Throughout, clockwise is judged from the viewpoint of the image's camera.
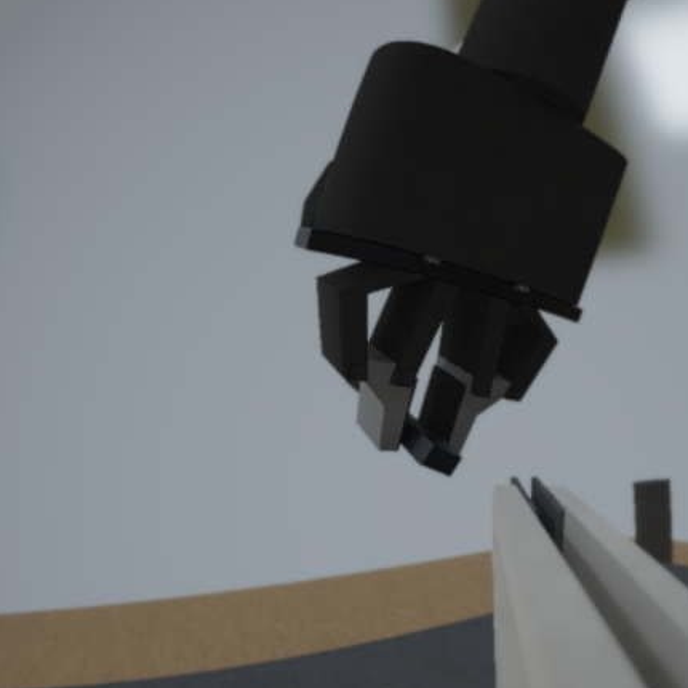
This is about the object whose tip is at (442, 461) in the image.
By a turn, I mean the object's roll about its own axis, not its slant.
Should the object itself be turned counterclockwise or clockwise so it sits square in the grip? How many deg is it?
Counterclockwise, 18 degrees

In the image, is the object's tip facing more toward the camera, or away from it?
Toward
